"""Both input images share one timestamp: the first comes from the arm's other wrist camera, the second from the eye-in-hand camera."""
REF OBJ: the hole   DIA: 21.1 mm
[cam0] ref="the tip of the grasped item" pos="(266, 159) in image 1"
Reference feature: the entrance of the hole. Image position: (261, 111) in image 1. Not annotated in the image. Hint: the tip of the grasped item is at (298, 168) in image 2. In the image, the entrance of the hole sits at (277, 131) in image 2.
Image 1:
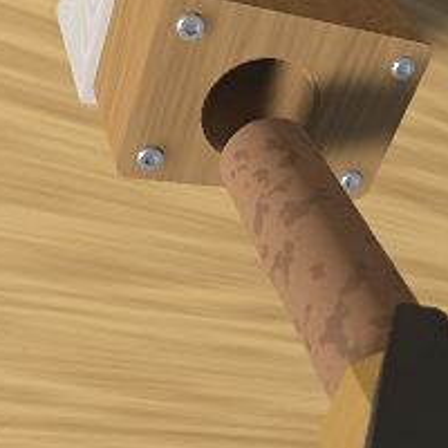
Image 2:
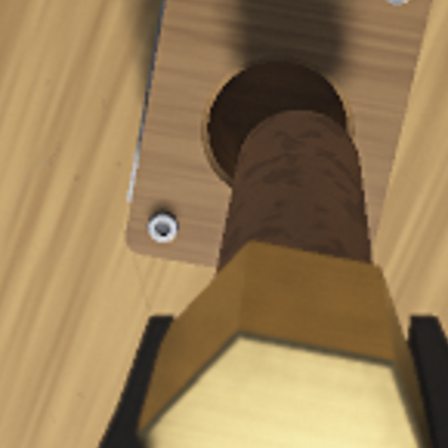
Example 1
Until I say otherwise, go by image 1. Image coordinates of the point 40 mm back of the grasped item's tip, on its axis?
(350, 306)

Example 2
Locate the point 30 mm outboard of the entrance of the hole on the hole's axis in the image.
(314, 210)

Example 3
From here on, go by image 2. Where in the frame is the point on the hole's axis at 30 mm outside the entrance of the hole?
(283, 197)

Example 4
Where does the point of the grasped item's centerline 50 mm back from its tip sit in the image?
(293, 317)

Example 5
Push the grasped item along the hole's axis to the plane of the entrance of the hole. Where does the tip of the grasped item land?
(295, 144)

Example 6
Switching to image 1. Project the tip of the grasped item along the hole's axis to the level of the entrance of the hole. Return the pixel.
(248, 123)

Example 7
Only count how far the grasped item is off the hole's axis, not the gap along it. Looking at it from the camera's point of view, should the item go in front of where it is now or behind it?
front

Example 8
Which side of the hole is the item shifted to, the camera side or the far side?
The far side, 1.2 mm.

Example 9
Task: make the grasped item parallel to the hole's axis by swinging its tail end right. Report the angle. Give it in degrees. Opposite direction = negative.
-2

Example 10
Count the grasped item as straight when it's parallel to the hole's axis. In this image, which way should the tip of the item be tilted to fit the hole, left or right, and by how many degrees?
Right, 2 degrees

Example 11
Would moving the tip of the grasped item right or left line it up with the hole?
right

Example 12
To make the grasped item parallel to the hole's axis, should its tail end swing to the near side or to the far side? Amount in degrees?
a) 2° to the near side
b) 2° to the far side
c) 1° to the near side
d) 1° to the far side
b

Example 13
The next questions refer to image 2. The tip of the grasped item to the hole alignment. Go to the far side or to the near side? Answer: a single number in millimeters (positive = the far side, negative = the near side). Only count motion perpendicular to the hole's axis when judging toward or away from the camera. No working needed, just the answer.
-2.5

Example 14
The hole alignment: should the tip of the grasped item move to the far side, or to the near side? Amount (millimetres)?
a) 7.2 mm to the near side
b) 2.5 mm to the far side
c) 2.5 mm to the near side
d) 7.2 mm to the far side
c
